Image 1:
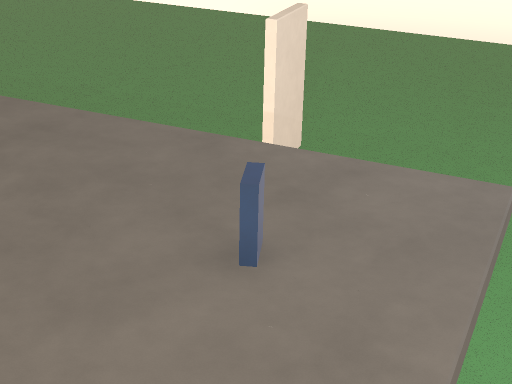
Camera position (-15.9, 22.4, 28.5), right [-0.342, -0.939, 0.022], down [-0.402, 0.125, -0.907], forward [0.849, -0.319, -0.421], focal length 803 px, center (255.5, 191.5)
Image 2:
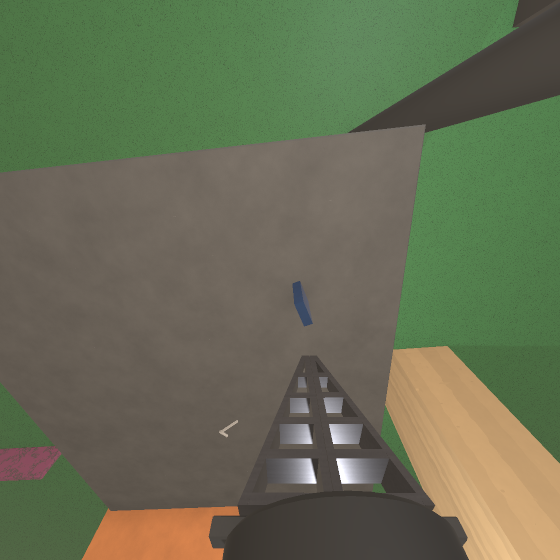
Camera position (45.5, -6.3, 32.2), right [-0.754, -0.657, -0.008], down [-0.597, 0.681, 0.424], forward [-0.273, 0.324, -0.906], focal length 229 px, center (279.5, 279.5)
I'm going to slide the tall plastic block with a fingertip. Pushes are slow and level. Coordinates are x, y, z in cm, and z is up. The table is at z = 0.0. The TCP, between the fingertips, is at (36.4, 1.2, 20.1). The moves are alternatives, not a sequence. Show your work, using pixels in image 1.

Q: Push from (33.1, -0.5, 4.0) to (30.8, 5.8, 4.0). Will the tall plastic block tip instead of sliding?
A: Center of mass: (251, 214)
Path: (313, 188) to (242, 212)
The push is 4.0 cm up, and the edge of the base is 0.7 cm past the center of mass.
Tipping takes table friction over about 0.2, and most tables have more.
Answer: Yes

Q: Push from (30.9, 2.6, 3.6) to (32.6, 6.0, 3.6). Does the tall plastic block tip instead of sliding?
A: Center of mass: (251, 214)
Path: (285, 210) to (231, 206)
The push is 3.6 cm up, and the edge of the base is 0.6 cm past the center of mass.
Tipping takes table friction over about 0.2, and most tables have more.
Answer: Yes.
